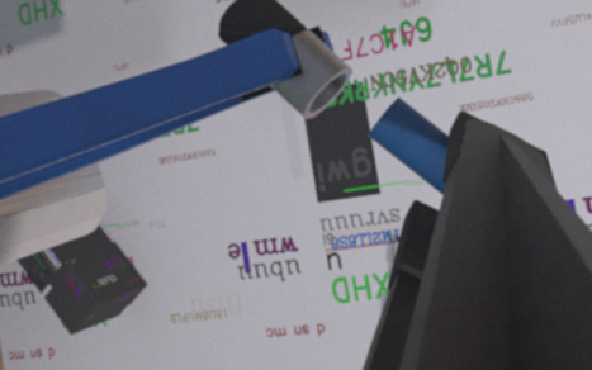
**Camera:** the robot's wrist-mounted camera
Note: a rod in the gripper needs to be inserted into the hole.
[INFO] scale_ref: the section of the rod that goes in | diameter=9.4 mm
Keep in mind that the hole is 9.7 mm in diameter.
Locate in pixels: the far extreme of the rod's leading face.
[384, 118]

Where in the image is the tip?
[383, 116]

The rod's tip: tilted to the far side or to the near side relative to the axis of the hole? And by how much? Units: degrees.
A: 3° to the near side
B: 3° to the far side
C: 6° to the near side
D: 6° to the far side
C

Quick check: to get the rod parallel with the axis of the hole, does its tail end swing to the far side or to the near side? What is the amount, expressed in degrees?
Near side, 6°

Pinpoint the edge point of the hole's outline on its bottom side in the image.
[310, 112]

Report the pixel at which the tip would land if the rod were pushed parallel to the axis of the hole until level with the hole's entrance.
[345, 81]

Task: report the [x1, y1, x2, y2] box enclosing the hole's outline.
[309, 73, 346, 112]

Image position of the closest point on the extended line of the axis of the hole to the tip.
[367, 129]

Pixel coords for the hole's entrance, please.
[328, 93]

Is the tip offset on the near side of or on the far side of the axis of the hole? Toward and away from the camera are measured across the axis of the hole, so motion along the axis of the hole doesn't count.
Far side

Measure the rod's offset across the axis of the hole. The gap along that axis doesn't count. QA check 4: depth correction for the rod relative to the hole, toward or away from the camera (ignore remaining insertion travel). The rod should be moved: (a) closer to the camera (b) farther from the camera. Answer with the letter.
a

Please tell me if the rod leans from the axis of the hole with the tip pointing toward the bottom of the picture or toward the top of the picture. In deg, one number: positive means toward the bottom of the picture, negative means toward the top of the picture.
4

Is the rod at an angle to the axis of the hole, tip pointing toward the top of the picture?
No
